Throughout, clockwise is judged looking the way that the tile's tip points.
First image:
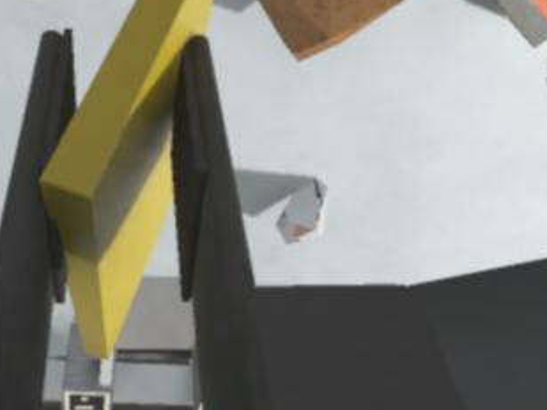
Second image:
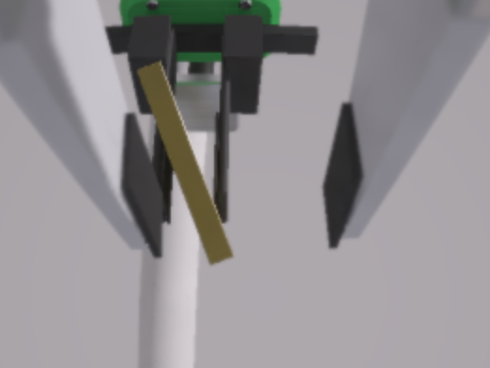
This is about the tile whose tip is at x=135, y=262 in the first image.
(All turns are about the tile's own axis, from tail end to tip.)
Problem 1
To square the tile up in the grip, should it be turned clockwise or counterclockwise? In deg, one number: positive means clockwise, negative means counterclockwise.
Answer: -21
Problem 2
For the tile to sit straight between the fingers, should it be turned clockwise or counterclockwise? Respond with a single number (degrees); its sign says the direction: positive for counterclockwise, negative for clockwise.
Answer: 21
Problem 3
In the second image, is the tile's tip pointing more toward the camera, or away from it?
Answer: toward
